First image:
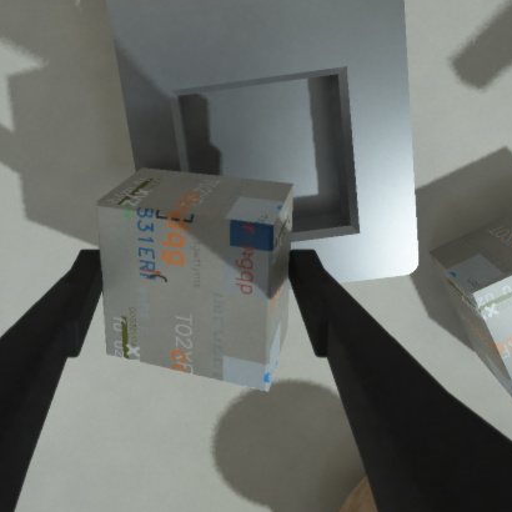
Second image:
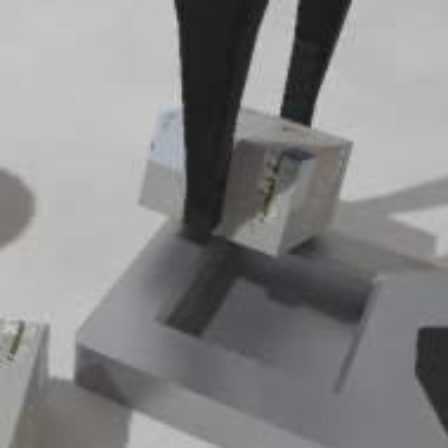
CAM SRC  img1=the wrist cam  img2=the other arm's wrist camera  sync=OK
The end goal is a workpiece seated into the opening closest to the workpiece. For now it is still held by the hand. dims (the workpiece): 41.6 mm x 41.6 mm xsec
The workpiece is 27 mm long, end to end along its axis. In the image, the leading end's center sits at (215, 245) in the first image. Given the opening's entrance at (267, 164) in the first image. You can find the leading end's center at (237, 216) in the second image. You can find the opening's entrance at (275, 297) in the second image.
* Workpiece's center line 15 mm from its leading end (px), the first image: (197, 272)
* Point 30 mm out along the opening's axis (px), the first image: (283, 199)
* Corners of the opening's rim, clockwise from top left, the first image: (177, 97), (340, 74), (352, 227), (199, 247)
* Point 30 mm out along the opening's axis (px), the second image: (295, 206)
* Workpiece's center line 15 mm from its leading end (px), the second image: (250, 166)
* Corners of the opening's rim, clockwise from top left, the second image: (228, 225), (377, 278), (333, 385), (163, 318)
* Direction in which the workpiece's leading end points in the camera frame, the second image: [-0.22, 0.95, 0.23]
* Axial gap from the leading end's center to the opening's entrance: 7.8 mm
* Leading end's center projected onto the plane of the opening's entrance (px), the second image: (233, 238)
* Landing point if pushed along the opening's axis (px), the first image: (214, 234)

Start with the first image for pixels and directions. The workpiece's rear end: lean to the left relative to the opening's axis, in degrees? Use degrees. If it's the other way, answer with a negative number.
+19

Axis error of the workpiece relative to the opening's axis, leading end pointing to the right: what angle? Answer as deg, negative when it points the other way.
+19

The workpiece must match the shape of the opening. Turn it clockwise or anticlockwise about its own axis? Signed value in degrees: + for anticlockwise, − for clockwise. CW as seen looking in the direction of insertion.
+8

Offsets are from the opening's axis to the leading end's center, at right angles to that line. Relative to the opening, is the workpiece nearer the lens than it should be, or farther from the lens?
Farther

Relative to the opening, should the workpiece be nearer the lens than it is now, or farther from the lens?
Nearer

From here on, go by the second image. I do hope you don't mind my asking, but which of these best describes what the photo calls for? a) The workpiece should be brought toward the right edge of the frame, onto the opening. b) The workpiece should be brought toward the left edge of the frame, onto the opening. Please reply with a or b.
a
